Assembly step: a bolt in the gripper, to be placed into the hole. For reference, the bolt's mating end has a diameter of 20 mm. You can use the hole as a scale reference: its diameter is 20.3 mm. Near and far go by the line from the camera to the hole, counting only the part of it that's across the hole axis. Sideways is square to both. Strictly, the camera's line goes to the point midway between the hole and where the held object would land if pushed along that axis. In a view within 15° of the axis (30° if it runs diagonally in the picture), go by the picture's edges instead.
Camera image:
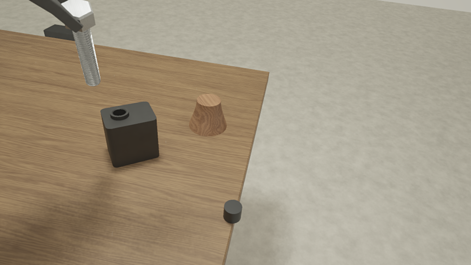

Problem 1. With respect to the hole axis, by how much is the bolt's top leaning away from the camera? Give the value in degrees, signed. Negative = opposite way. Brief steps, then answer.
If it were straight, the bolt would be seen about 62° from end-on
It's seen about 41° from end-on
Its top leans 62 - 41 = 21° towards the camera, so its tip points away from the camera
=> -21
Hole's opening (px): (119, 111)
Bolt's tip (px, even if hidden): (93, 81)
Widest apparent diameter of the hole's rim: 13 px
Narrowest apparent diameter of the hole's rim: 7 px
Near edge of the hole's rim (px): (120, 115)
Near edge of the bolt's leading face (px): (94, 86)
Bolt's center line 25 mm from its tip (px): (90, 69)
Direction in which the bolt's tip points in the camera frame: [-0.21, 0.52, 0.83]
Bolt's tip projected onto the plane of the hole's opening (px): (101, 125)
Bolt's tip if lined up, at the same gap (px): (112, 69)
